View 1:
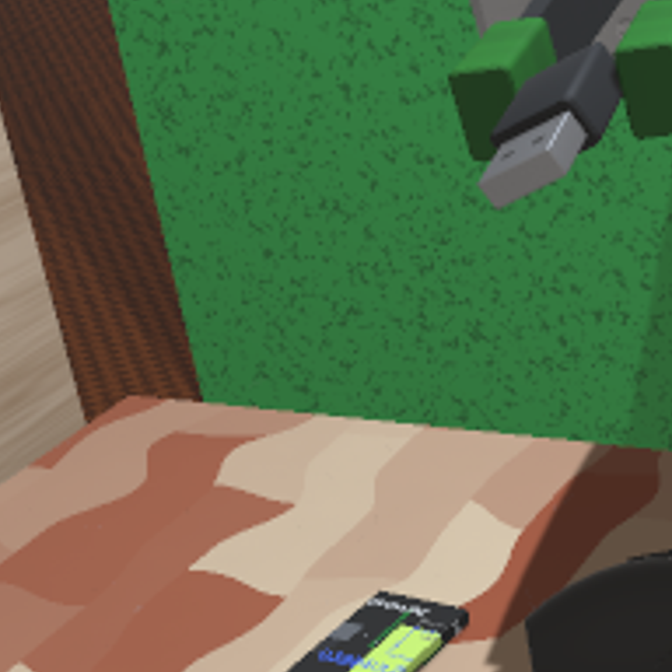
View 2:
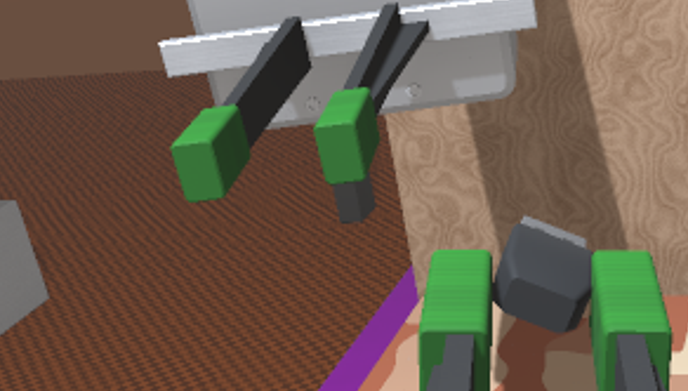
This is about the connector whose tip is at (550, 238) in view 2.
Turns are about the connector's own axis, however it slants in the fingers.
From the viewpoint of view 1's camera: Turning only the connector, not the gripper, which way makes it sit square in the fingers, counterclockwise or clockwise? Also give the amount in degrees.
21° clockwise

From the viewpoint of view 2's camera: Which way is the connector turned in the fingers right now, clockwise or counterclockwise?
clockwise

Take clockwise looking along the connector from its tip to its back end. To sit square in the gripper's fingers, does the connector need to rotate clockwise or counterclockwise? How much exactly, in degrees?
21° clockwise
